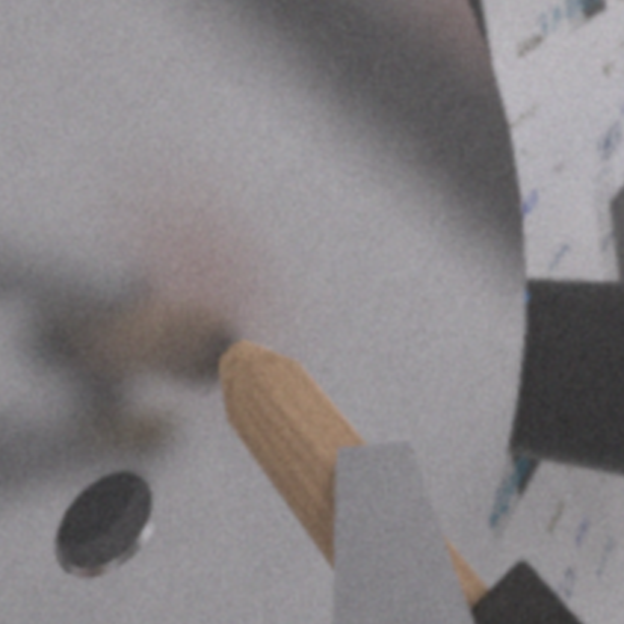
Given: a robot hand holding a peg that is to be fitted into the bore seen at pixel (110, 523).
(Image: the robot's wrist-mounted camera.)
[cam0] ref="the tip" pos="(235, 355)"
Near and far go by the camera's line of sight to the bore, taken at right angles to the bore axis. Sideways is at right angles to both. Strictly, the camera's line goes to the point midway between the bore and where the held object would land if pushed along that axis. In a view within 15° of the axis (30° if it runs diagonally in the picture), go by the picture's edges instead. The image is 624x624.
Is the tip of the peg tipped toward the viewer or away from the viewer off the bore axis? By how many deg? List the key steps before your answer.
If it were straight, the peg would be seen about 44° from end-on
It's seen about 61° from end-on
Its back end leans 61 - 44 = 17° away from the viewer, so its tip points toward the viewer
So: toward, 17°
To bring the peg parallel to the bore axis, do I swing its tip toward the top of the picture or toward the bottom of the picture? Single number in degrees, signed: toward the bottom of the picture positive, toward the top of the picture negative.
+11
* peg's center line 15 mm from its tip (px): (306, 447)
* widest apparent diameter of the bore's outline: 114 px
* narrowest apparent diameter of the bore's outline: 73 px
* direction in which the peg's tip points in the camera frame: [-0.59, -0.55, 0.60]
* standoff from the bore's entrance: 1.0 mm
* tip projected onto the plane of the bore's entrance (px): (230, 352)
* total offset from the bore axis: 24.1 mm
